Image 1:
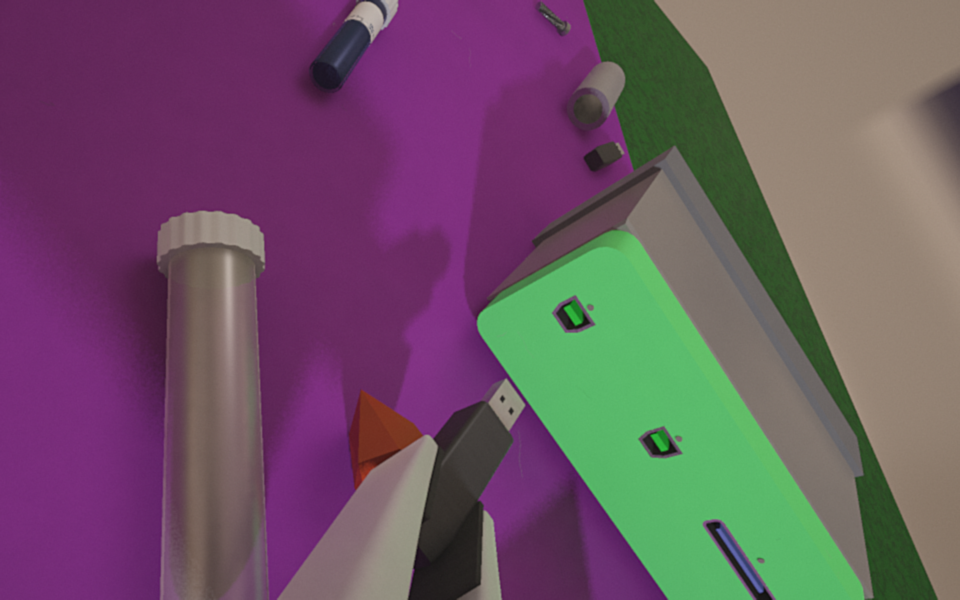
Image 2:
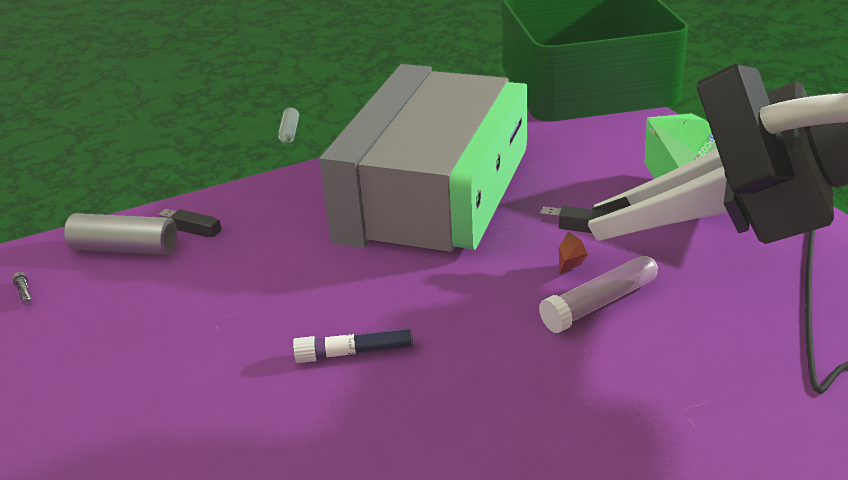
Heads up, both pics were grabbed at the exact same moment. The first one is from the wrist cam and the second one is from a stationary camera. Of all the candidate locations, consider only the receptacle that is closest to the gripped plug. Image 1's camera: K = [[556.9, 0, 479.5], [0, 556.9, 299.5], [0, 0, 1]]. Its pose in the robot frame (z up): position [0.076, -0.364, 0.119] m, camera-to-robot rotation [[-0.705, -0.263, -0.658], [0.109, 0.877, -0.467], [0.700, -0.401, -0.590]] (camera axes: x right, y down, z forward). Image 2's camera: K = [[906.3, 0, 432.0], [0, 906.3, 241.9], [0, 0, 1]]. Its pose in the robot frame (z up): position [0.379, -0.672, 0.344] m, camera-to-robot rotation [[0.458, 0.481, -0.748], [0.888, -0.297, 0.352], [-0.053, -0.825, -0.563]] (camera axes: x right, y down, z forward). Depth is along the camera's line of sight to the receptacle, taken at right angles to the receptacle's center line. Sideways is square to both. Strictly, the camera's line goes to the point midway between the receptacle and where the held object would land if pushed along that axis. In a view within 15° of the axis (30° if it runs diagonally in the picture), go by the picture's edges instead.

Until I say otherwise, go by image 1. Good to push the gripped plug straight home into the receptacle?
Not yet. Move the gripped plug 2.8 mm to the right and 3.0 mm nearer to the camera. Then guide it straight in.
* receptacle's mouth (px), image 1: [571, 316]
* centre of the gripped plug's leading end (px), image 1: [504, 395]
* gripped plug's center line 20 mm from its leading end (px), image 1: [467, 448]
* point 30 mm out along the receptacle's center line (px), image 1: [536, 369]
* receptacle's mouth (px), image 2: [478, 200]
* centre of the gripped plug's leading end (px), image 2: [541, 214]
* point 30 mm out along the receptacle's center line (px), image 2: [524, 206]
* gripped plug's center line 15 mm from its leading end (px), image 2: [565, 217]
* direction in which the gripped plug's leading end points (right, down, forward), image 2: [-0.95, -0.14, 0.29]
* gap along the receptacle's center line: 41.5 mm
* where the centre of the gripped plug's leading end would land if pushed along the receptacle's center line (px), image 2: [478, 206]
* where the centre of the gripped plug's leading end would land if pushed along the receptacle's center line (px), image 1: [559, 318]
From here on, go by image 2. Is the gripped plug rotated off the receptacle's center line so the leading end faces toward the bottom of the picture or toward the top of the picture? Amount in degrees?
0°
